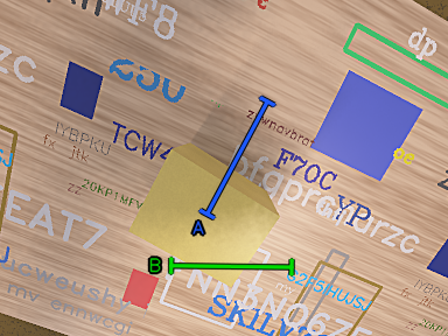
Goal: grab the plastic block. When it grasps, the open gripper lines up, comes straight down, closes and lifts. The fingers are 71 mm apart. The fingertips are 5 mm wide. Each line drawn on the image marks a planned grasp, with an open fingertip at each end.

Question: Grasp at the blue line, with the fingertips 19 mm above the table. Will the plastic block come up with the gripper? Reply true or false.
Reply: false
